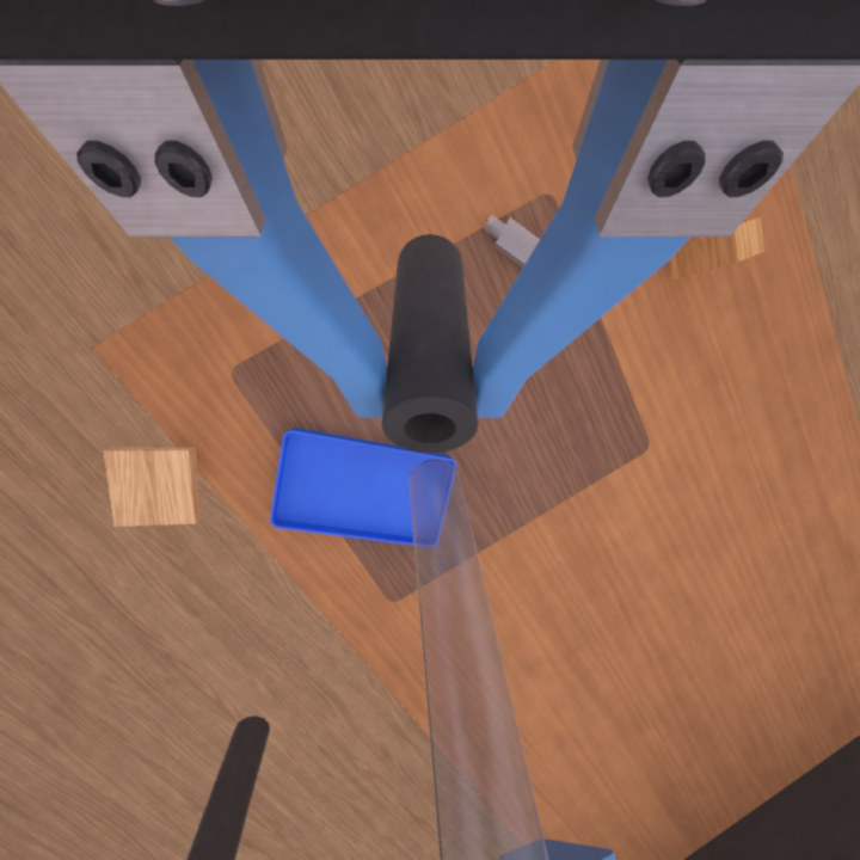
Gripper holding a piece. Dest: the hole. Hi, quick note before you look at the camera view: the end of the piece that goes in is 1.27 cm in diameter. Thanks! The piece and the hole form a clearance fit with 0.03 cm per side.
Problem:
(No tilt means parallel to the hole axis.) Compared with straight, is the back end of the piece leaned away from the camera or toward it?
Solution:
Toward the camera
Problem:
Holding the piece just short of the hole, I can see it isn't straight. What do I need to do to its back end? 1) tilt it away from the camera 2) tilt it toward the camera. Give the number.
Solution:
1
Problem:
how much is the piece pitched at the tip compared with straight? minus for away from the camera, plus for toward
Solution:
-16°
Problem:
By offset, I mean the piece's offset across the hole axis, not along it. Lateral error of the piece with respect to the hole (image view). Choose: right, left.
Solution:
Right
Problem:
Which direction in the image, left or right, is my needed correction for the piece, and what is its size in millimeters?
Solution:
Left, 0.8 mm
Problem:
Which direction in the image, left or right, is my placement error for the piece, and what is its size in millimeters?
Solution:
Right, 0.8 mm
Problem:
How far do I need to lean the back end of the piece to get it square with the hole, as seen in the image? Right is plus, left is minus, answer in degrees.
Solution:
-6°
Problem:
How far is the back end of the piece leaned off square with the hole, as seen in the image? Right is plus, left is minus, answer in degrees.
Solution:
6°
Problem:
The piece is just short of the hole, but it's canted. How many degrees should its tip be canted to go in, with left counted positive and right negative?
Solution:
-6°
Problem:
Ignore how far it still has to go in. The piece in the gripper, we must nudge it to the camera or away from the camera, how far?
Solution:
To the camera, 7.7 mm.
